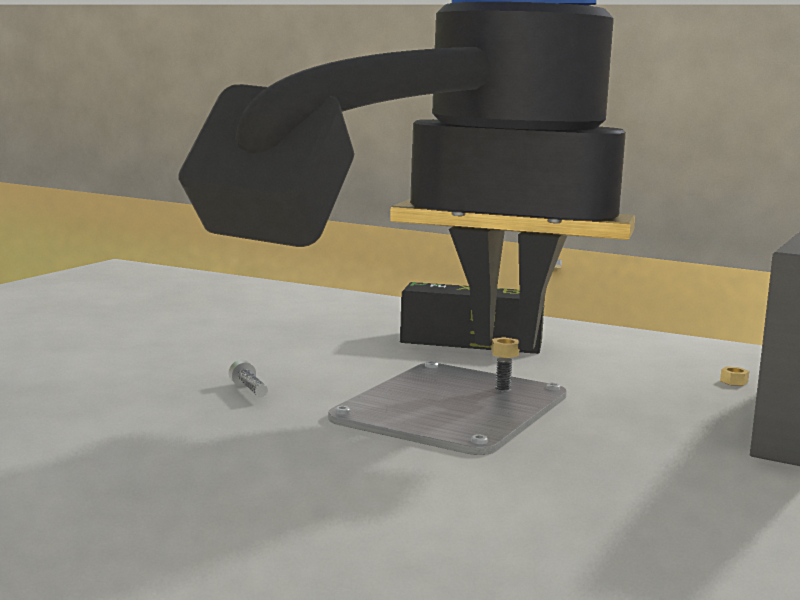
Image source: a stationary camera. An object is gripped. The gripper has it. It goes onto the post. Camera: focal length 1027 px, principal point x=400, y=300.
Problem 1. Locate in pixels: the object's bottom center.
x=505, y=354
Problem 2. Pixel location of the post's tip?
x=504, y=359
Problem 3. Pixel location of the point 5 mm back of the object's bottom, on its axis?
x=505, y=341
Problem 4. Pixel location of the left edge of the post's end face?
x=496, y=358
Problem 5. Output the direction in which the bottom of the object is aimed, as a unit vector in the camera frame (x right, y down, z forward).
[-0.03, 0.97, 0.22]
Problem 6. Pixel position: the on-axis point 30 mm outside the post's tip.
x=509, y=280
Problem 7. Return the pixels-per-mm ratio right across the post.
2.7
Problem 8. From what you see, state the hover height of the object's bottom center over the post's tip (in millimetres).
1.8 mm
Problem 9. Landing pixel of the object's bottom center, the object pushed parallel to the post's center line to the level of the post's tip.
x=504, y=359
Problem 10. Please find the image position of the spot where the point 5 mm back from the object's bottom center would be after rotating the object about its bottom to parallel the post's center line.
x=505, y=341
